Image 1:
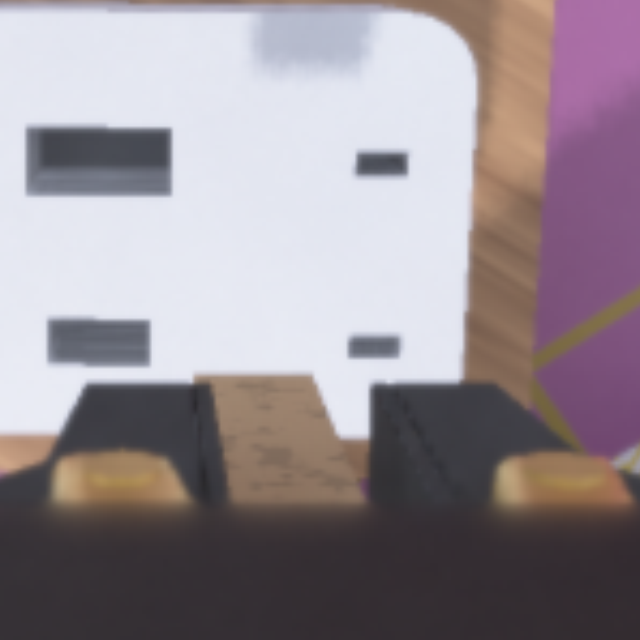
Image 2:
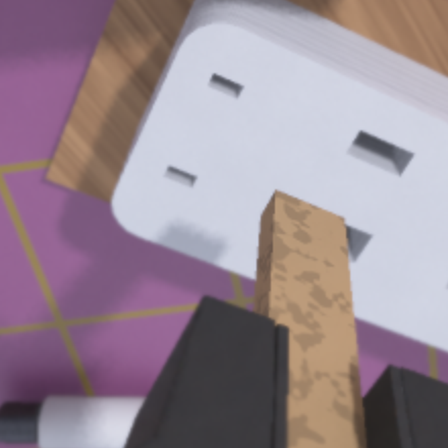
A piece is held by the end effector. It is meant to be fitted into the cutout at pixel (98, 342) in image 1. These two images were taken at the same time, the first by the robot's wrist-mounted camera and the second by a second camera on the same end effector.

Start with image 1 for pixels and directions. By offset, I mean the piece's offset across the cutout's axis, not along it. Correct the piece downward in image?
Yes
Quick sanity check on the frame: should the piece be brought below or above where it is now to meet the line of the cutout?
Below
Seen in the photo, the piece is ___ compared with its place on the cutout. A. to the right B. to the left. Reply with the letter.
A
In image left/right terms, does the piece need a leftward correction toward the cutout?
Yes
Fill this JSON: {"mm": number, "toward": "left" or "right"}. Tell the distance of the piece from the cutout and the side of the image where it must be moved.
{"mm": 16.5, "toward": "left"}
